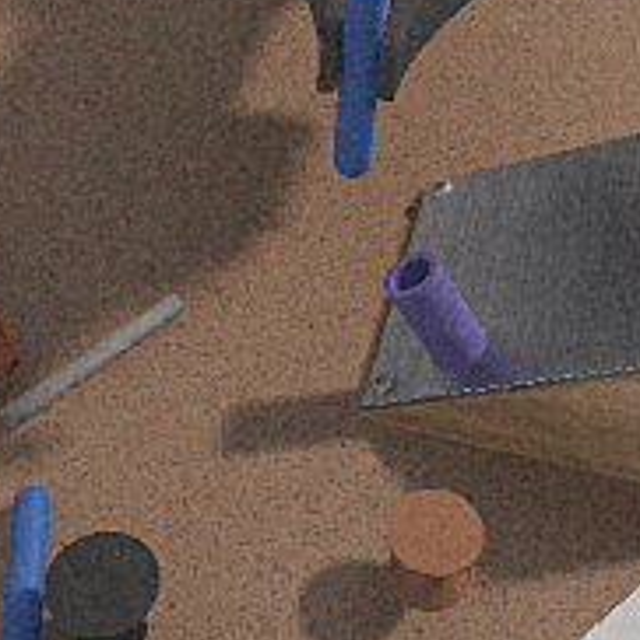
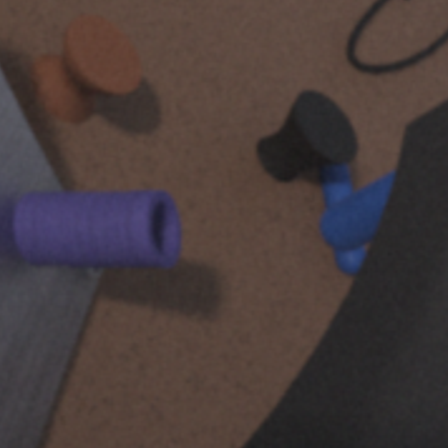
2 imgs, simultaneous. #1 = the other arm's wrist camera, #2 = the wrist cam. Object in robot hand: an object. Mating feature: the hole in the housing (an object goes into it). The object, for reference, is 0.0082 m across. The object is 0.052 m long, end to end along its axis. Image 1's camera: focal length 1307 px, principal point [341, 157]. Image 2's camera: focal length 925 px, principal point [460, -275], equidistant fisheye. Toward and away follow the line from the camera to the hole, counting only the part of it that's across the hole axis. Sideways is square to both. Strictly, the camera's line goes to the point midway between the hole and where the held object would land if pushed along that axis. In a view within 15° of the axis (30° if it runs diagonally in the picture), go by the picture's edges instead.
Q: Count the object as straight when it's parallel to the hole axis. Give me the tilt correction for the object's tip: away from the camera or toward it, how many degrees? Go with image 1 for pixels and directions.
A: Toward the camera, 15°

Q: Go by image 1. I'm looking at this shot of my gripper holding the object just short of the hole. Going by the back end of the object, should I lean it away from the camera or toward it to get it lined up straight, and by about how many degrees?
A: Away from the camera, 15°

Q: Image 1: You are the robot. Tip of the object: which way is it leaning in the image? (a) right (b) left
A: b

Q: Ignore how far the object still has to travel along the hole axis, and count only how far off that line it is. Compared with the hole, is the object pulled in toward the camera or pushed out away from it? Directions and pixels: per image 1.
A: Pushed out

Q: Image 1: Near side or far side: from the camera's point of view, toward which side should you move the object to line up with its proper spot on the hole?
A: Near side

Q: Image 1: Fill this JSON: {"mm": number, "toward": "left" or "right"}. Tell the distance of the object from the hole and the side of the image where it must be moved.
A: {"mm": 1, "toward": "left"}

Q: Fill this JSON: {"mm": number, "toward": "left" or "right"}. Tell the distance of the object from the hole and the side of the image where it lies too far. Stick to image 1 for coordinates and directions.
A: {"mm": 1, "toward": "right"}
